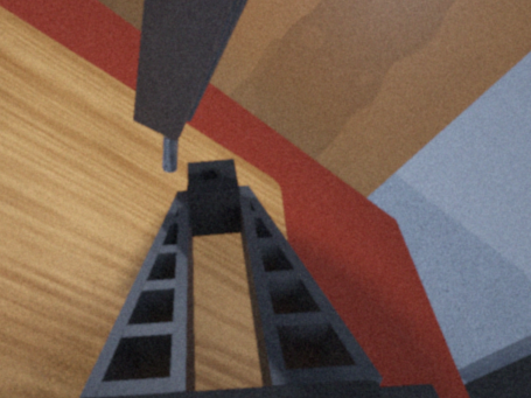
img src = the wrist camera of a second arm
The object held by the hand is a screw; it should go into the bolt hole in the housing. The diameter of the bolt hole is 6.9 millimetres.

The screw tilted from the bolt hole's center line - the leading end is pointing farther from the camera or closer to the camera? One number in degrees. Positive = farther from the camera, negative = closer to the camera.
3
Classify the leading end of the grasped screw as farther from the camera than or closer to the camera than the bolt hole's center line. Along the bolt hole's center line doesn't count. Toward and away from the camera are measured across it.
Farther
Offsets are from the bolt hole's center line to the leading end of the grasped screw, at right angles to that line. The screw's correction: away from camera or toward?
Toward the camera.
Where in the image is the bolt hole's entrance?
(208, 173)
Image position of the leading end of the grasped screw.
(169, 169)
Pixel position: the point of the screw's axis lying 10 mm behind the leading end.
(170, 146)
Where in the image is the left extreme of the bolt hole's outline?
(199, 174)
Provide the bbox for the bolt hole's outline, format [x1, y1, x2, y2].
[199, 168, 217, 178]
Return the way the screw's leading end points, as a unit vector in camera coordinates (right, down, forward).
[-0.09, 0.76, 0.65]
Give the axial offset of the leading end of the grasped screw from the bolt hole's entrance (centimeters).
0.13 cm
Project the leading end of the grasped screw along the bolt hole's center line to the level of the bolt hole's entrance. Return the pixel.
(170, 172)
